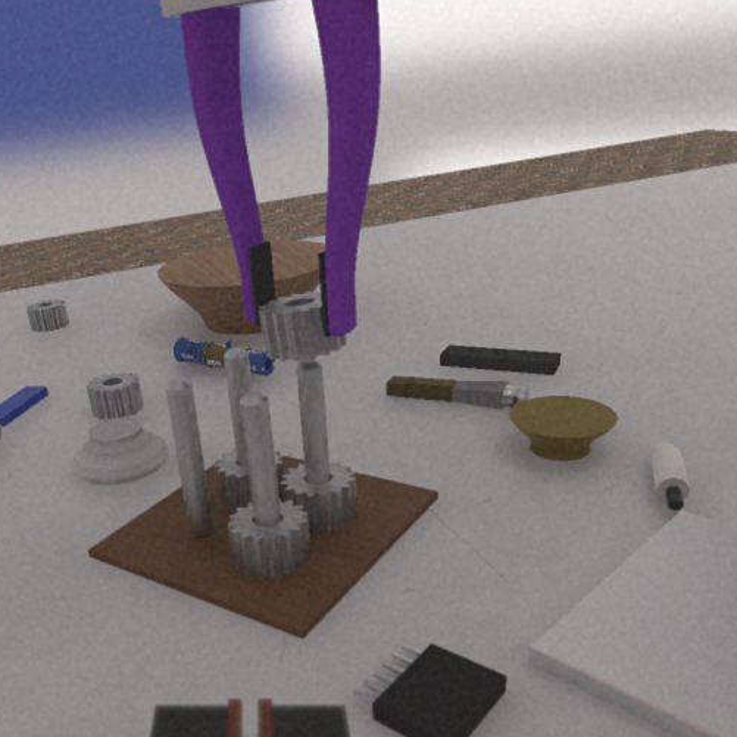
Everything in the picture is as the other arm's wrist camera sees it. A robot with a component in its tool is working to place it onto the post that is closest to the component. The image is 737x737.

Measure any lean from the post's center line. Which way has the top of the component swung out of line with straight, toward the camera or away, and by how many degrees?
Away from the camera, 3.5°
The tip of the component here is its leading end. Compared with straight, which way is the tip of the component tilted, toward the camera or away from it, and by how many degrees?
Toward the camera, 3.5°
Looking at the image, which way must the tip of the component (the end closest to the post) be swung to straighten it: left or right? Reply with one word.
left
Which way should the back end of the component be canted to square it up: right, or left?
It should be canted right.
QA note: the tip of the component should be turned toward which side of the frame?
Left
